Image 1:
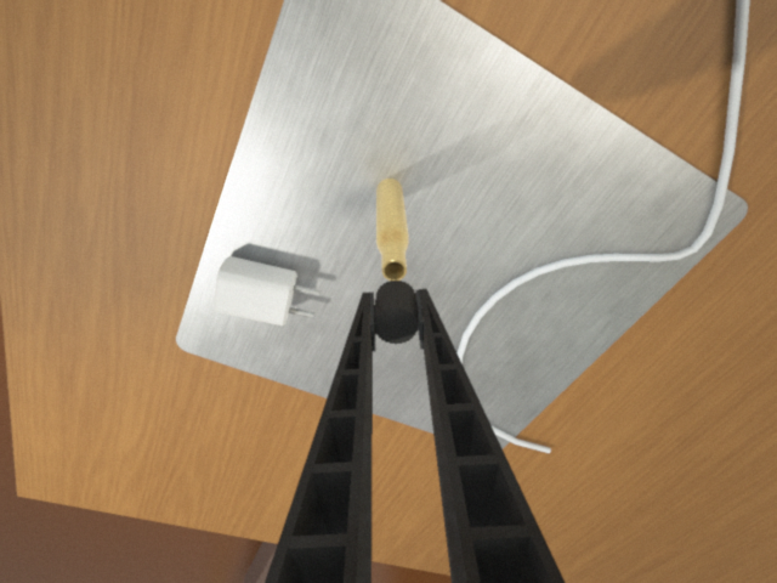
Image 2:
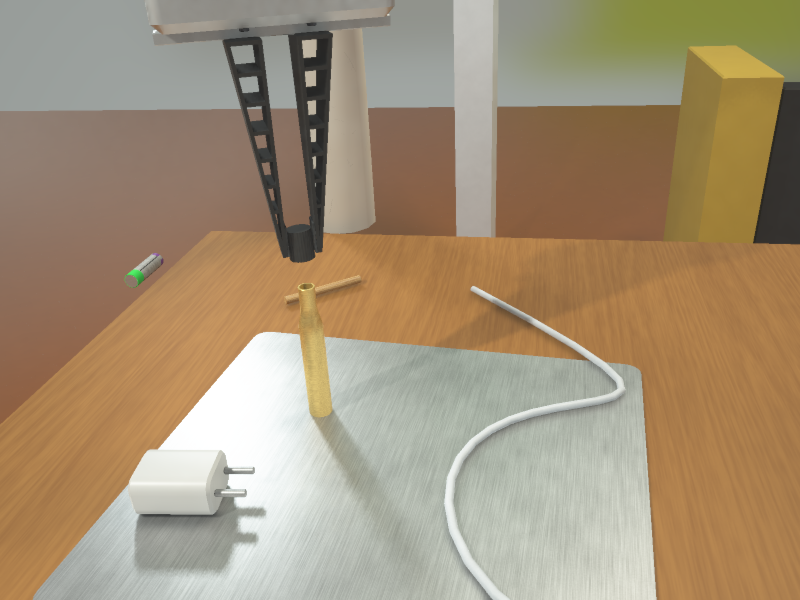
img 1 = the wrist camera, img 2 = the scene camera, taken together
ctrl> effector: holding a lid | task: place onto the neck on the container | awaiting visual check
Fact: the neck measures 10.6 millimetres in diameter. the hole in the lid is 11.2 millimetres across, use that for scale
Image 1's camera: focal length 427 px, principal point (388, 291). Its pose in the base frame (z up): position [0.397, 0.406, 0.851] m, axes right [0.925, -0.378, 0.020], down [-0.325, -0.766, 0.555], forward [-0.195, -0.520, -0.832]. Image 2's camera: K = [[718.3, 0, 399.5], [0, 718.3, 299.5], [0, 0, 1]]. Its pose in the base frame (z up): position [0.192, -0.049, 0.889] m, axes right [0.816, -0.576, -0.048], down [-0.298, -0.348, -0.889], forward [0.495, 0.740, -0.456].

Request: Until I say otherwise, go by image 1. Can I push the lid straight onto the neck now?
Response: Yes. It's lined up and straight, so push it straight on.
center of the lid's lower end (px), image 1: (395, 297)
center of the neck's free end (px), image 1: (394, 270)
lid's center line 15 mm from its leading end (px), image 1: (395, 320)
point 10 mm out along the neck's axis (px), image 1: (395, 283)
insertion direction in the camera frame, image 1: [-0.02, -0.55, 0.83]
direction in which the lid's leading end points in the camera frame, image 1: [0.01, -0.53, 0.85]
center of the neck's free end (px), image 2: (306, 286)
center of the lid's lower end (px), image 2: (302, 257)
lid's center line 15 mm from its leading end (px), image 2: (299, 234)
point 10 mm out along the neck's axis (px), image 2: (304, 271)
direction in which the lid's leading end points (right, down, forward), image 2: [0.09, 0.90, 0.43]
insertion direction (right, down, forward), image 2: [0.05, 0.89, 0.46]
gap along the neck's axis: 19 mm
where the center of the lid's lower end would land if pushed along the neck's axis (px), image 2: (306, 286)
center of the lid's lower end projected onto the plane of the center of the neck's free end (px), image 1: (394, 271)

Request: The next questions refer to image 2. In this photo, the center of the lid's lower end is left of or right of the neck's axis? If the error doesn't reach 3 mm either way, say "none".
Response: none
